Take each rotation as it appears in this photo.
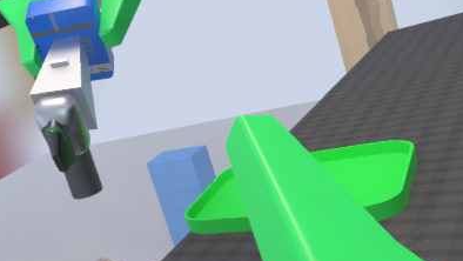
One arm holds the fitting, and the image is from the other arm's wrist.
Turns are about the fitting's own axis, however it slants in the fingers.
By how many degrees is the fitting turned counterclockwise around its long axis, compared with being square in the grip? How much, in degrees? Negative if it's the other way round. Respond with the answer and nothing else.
-14
